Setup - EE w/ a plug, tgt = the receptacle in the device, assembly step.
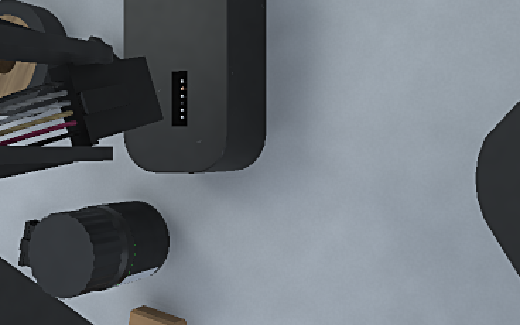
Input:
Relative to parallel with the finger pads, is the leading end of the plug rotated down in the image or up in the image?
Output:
up

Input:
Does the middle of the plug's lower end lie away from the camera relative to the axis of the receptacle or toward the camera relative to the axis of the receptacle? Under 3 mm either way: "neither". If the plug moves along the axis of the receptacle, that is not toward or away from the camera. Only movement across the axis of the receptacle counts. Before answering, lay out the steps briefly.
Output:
Leading end at x=147, y=90, receptacle at x=179, y=98
Gap along the axis ≈ 28.5 mm
Pushed straight in, it lands at x=208, y=99
Its miss has a component of 29.5 px toward the camera
Scale that way ≈ 3.12 px/mm
Offset = 29.5 / 3.12 = 9.5 mm
Answer: toward

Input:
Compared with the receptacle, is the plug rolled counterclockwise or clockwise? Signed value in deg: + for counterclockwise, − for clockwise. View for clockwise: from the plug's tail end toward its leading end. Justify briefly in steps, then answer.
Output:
Across its leading end, its midline runs from x=137, y=58 to x=156, y=121
Matched to the receptacle, that would run from x=143, y=57 to x=151, y=122
So it's rolled about 12° counterclockwise
Answer: 12

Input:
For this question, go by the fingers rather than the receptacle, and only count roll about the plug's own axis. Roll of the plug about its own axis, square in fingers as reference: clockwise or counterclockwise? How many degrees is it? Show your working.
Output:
Across its leading end, its midline runs from x=137, y=58 to x=156, y=121
Square in the fingers, that would run from x=143, y=57 to x=151, y=122
So it's rolled about 12° counterclockwise
Answer: counterclockwise, 12°

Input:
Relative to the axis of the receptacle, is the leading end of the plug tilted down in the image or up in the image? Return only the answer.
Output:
up

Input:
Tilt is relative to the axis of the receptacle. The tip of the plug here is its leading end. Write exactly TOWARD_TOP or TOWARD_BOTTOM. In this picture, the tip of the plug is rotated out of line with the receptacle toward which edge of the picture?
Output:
TOWARD_TOP
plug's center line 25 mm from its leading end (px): x=73, y=106
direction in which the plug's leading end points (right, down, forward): [0.42, -0.22, 0.88]
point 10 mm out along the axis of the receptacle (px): x=158, y=96
